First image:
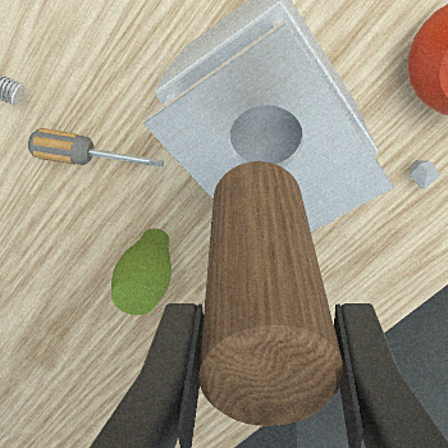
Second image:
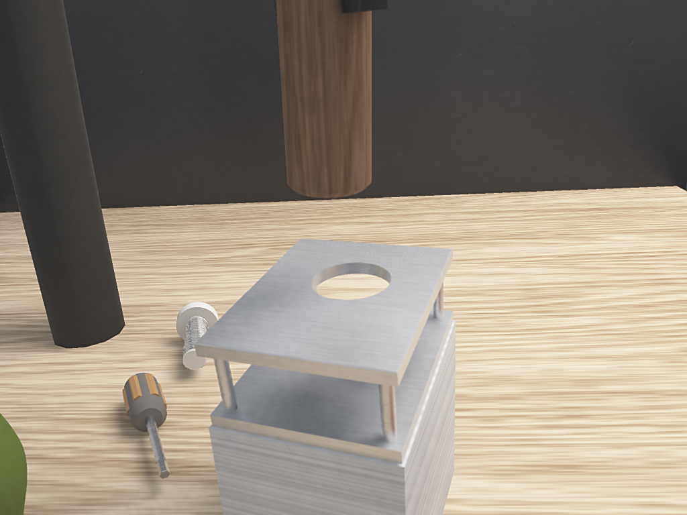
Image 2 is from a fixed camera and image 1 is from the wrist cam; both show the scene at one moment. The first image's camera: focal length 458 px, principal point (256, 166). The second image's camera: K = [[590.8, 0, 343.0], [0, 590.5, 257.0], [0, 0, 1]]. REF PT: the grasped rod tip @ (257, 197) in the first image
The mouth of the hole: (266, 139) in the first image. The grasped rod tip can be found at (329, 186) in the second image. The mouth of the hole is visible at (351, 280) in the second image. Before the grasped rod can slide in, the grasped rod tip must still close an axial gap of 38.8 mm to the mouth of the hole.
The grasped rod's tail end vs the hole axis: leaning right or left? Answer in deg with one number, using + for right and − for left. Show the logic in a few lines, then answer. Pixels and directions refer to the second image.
Leading end at (329, 186)
50 mm back along its center line: (325, 43)
If it were straight, that would be at (316, 43)
The difference has a component of 9.2 px right
At about 2.99 px/mm, that's 9.2 / 2.99 = 3.1 mm
Its tail end leans asin(3.1 / 50) = 4° that way, so its leading end points left
So: 4
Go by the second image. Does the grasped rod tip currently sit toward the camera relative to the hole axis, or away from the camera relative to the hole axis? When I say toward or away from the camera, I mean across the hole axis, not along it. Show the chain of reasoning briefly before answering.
The second image: leading end at (329, 186), hole at (351, 280)
The first image: leading end at (257, 197), hole at (266, 139)
Let g be the gap along the axis, d the offset away from the second image's camera, and s the offset to the right in the second image
s ≈ -5.0 mm
In the second image it looks 35.3 mm out along the axis: 0.89 g + 0.46 d + 0.01 s = 35.3
In the first image it looks -4.5 mm across the axis (right is positive): -0.8 d + 0.6 s = -4.5
Solving: g = 38.7 mm, d = 1.9 mm
So: Away
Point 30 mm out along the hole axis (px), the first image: (268, 177)
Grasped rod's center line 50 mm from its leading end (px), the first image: (265, 297)
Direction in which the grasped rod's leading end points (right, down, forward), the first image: [-0.04, -0.46, 0.89]
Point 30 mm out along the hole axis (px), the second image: (345, 208)
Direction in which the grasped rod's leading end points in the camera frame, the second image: [0.02, 0.91, 0.42]
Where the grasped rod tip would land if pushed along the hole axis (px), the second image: (338, 278)
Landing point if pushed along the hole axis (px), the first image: (256, 146)
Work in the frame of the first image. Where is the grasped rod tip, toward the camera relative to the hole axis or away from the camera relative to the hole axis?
Away
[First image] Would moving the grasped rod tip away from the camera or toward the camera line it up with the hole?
Toward
